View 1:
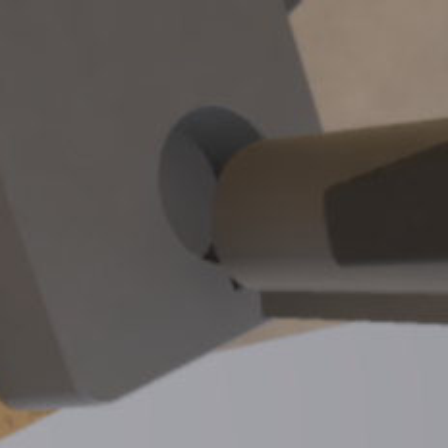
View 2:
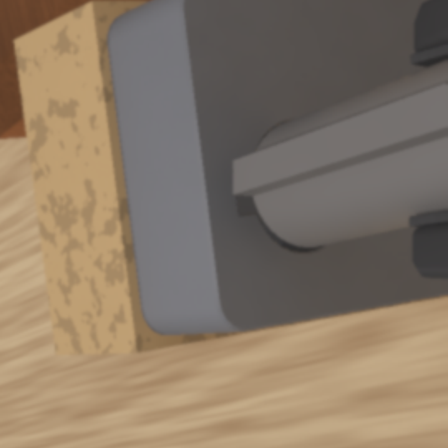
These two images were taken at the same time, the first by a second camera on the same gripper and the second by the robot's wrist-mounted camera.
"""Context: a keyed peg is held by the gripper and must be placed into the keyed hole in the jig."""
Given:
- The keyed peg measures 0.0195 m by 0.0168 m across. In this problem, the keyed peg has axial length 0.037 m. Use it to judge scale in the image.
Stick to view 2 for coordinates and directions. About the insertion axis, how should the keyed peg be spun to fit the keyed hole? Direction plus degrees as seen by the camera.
CCW 9.8°
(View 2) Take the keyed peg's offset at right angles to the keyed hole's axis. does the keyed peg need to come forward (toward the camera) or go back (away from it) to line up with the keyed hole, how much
back, 4.7 mm
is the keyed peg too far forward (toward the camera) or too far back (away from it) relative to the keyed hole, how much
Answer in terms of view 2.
too far forward, 4.7 mm
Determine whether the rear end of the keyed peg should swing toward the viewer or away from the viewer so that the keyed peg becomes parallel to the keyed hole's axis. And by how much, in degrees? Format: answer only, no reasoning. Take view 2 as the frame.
6.6 deg away
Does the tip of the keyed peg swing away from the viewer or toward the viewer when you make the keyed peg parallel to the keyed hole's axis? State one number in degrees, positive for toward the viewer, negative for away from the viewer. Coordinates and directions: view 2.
+6.6
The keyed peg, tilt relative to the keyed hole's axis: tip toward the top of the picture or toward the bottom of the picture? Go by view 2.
down
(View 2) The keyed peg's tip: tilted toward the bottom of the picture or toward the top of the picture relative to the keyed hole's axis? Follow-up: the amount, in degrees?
3.7 deg down
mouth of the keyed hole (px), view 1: (221, 184)
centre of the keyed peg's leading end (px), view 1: (262, 216)
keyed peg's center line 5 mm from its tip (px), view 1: (295, 214)
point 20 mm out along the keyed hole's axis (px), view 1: (361, 146)
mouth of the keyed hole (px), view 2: (301, 186)
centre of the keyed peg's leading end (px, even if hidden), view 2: (300, 185)
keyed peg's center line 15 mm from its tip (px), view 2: (382, 160)
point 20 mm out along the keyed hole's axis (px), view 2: (425, 161)
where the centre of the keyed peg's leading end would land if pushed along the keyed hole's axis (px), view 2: (276, 189)
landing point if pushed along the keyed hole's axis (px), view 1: (234, 222)
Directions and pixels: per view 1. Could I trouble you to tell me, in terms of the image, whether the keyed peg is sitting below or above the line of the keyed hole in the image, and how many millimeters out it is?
Below, 4.6 mm
